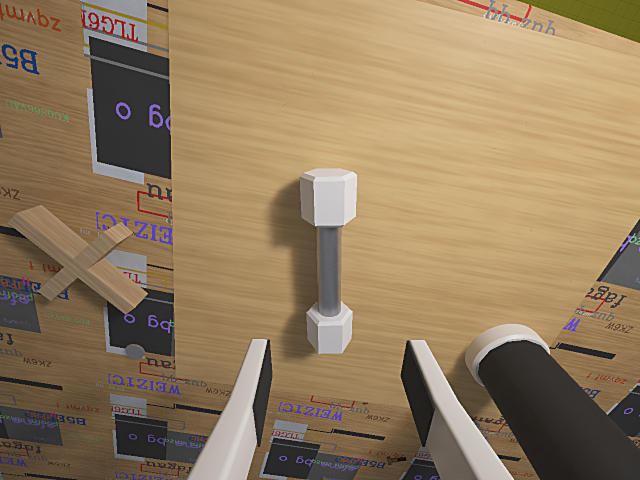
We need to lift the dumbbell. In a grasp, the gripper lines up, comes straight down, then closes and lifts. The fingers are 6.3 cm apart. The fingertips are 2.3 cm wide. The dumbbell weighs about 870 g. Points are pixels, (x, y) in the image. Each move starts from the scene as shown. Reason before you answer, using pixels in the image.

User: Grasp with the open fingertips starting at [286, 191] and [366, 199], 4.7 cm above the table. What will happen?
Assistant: Way in: clear.
Between the pads: nothing. They close 0.4 cm short of it.
Answer: The fingers miss it, and close on air.

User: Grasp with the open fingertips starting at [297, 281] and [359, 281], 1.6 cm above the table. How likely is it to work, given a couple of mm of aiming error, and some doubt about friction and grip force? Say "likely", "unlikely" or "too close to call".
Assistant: Way in: clear.
The fingers overlap it by 1.8 cm from their tips.
Width at the pads: 2.4 cm
Once gripped, the pads press on it head-on.
Weight: about 870 g
Center of mass: [329, 268], 1.9 cm horizontally from the middle of where it's gripped
The pads can hold that.
Answer: likely

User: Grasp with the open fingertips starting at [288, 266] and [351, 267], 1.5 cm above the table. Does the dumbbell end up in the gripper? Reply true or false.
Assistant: Way in: clear.
The fingers overlap it by 1.8 cm from their tips.
Width at the pads: 2.4 cm
Once gripped, the pads press on it head-on.
Weight: about 870 g
Center of mass: [329, 268], 0.2 cm horizontally from the middle of where it's gripped
The pads can hold that.
Answer: true
